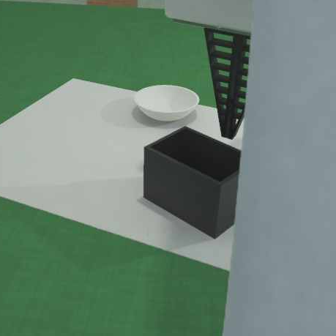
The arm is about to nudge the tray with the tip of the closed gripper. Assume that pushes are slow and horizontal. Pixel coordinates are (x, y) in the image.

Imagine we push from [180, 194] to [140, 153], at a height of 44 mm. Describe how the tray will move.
It slides, and turns clockwise by about 10° (seen from above).
